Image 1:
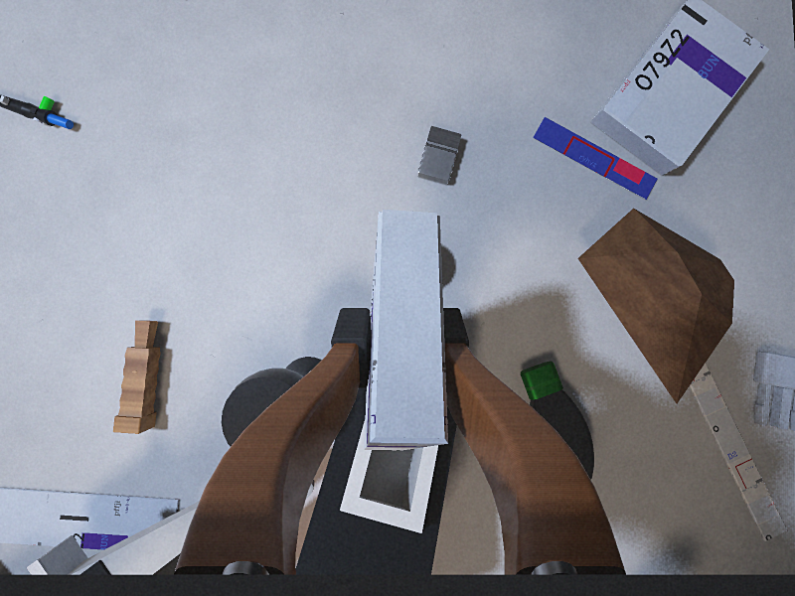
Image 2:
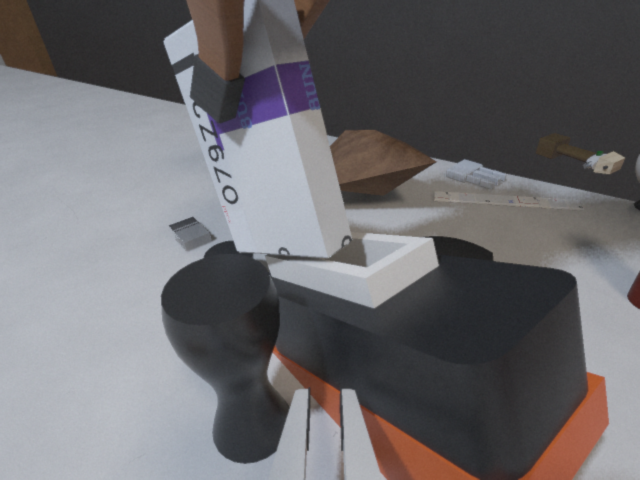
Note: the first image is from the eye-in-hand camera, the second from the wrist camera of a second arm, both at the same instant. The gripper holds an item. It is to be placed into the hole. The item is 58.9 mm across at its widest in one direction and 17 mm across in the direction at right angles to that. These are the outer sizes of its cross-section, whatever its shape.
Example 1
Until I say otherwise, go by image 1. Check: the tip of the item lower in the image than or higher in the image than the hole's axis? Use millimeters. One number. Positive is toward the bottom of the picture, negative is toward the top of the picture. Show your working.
Tip at (384, 382), hole at (402, 427)
Gap along the axis ≈ 4.2 mm
Pushed straight in, it lands at (384, 384)
Its miss has a component of 42.4 px toward the top of the picture
Scale that way ≈ 2.18 px/mm
Offset = 42.4 / 2.18 = 19.4 mm
=> -19.4
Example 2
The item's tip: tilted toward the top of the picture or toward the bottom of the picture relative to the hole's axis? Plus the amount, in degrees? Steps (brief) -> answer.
Tip at (384, 382)
50 mm back along its center line: (393, 357)
If it were straight, that would be at (395, 350)
The difference has a component of 7.0 px toward the bottom of the picture
At about 2.73 px/mm, that's 7.0 / 2.73 = 2.6 mm
Its back end leans asin(2.6 / 50) = 3° that way, so its tip points toward the top of the picture
=> 3 degrees up
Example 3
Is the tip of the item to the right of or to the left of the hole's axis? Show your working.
Tip at (384, 382), hole at (402, 427)
Gap along the axis ≈ 4.2 mm
Pushed straight in, it lands at (384, 384)
Its miss has a component of 18.7 px to the left
Scale that way ≈ 2.12 px/mm
Offset = 18.7 / 2.12 = 8.8 mm
=> left
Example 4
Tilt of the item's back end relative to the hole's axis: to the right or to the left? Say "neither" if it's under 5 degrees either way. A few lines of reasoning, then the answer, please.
Tip at (384, 382)
50 mm back along its center line: (393, 357)
If it were straight, that would be at (395, 350)
The difference has a component of 1.5 px to the left
At about 2.81 px/mm, that's 1.5 / 2.81 = 0.5 mm
Its back end leans asin(0.5 / 50) = 1° that way, so its tip points to the right
=> neither
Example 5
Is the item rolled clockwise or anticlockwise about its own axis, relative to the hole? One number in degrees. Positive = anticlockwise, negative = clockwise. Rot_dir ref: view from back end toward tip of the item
14
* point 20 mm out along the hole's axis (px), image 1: (408, 421)
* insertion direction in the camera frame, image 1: [-0.11, 0.44, 0.89]
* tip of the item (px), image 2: (291, 248)
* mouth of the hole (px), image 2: (337, 248)
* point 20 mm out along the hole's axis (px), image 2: (324, 205)
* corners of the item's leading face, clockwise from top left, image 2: (240, 252), (262, 240), (350, 243), (329, 258)
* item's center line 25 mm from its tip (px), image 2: (275, 195)
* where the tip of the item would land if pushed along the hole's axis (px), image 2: (293, 256)
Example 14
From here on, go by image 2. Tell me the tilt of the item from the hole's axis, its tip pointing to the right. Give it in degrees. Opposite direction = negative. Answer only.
-2
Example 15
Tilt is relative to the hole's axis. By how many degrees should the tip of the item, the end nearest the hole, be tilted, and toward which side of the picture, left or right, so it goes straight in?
2° to the right
